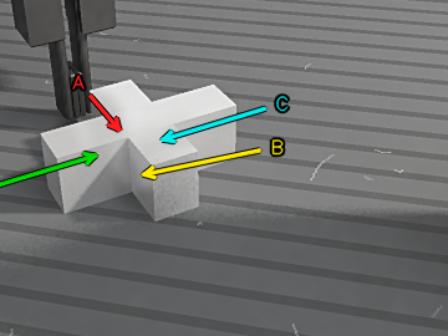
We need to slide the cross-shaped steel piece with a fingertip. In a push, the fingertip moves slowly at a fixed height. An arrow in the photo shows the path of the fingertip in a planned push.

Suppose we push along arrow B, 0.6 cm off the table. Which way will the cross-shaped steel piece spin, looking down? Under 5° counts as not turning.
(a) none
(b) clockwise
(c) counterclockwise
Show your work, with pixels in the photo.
The push goes from (259, 150) to (143, 174).
In the photo, it goes mostly left.
The center of mass is at (142, 146). Projected to the push's height, it's at (142, 160).
The push's line passes below the center of mass.
Pushing left, below the center of mass, turns it clockwise.
Answer: b
